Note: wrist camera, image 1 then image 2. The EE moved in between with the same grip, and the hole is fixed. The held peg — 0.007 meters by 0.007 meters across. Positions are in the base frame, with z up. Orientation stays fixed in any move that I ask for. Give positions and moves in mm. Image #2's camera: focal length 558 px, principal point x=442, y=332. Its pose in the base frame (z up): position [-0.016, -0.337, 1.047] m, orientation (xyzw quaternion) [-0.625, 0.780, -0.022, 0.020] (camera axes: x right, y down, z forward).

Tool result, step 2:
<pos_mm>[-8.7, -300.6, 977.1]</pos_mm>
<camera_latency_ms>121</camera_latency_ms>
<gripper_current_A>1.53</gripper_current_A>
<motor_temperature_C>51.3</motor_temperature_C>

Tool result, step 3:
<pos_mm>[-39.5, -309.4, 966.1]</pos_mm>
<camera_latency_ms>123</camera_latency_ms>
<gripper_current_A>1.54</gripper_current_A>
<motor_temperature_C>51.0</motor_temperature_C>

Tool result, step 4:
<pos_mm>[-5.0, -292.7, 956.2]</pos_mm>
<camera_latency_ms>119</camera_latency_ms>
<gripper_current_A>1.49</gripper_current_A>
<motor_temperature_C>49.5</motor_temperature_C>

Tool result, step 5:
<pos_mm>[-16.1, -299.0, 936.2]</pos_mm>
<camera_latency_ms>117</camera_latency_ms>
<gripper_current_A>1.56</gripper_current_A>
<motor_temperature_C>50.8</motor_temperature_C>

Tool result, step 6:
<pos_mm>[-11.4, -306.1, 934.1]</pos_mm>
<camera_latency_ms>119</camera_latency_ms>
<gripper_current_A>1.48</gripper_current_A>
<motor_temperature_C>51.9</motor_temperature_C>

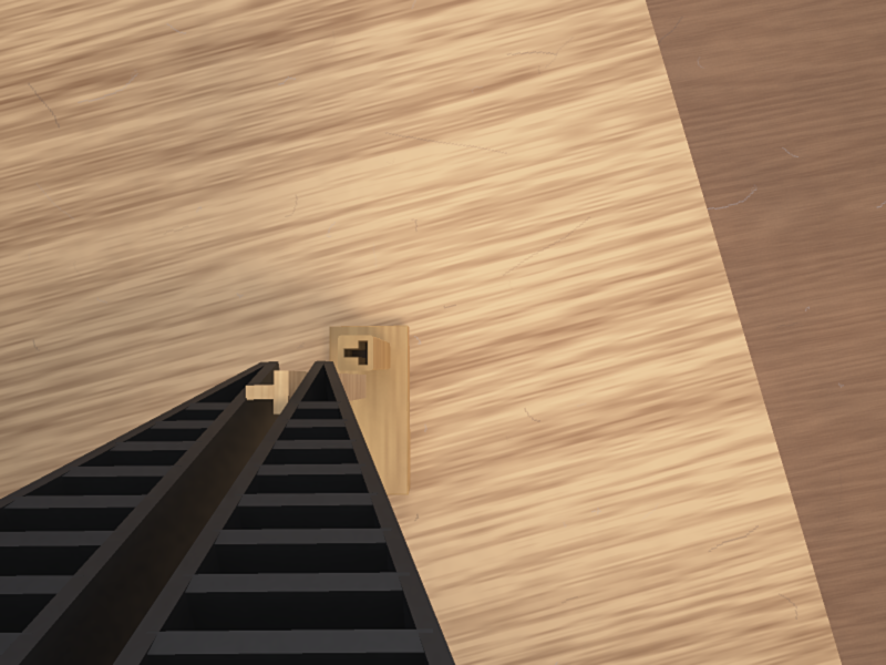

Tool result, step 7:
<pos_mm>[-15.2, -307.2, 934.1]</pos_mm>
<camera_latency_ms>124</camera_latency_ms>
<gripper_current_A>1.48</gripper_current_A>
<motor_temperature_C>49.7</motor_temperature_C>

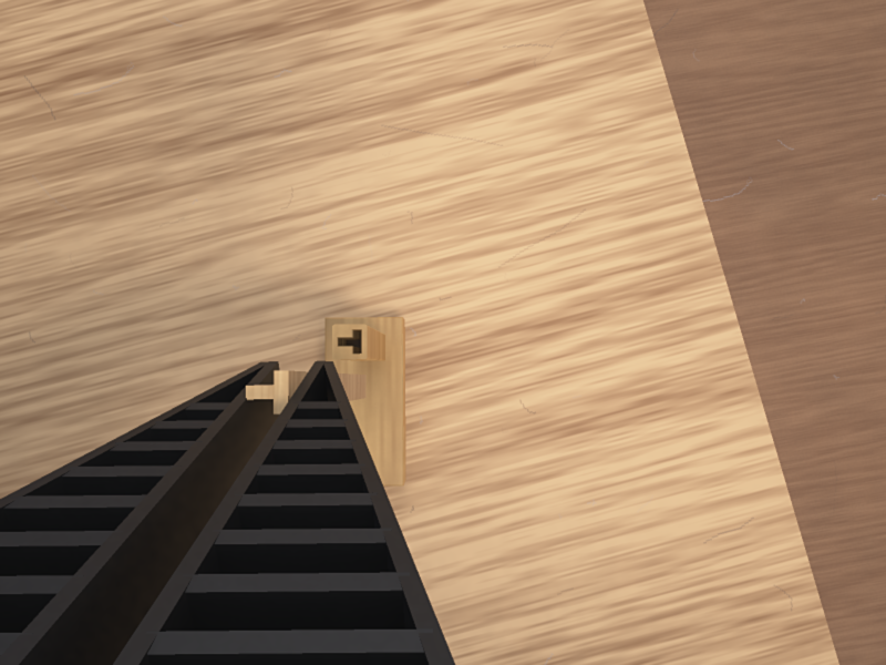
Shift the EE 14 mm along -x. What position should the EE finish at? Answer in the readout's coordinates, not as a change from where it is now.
[-29.2, -307.2, 934.1]

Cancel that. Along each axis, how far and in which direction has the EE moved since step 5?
[0.9, -8.2, -2.1]
